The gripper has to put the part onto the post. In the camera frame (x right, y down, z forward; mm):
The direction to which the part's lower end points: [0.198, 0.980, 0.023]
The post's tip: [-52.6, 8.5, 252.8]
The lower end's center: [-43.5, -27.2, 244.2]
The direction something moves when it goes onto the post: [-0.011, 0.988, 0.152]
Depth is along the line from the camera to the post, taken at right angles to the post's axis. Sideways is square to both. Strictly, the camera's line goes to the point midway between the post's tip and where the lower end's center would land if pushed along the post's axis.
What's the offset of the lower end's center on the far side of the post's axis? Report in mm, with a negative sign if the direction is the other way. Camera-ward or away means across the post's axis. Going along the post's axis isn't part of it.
-5

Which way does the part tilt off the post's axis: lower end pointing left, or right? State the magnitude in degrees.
right, 10°

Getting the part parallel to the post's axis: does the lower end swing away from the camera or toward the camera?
away

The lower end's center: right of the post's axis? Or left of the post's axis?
right
